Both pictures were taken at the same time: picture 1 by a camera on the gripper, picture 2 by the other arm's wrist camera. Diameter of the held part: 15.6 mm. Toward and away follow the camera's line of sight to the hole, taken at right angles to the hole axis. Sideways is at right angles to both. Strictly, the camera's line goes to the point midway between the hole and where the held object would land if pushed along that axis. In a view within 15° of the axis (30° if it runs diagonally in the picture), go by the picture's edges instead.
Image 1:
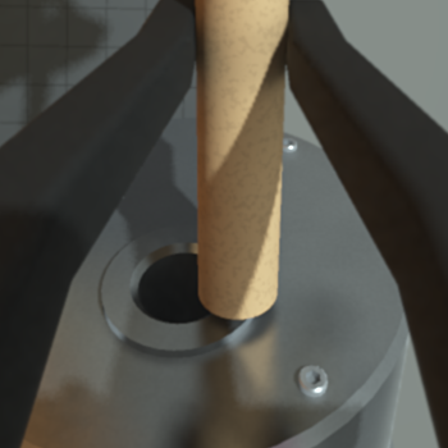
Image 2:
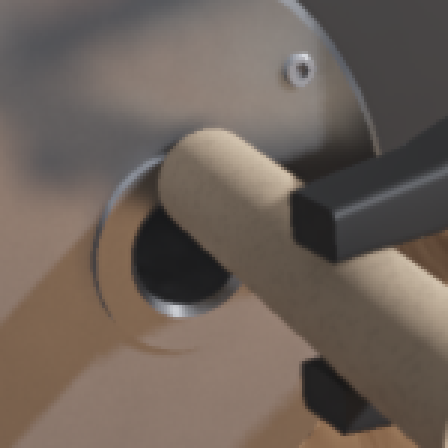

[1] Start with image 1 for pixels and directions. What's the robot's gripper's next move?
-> Swing the held part's rear end 5.7° toward the viewer, pivoting on its leading end. Move the held part 11.0 mm to the left and 3.6 mm away from the viewer. Then slide it straight in.
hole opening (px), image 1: (182, 280)
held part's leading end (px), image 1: (237, 289)
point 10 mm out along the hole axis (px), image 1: (181, 241)
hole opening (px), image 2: (194, 252)
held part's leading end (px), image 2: (208, 180)
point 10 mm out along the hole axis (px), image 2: (223, 272)
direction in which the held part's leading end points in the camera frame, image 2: [-0.37, -0.33, 0.87]
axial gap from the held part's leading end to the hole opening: 0.9 mm
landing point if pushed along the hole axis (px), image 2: (205, 178)
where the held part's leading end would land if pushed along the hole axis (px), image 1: (237, 292)
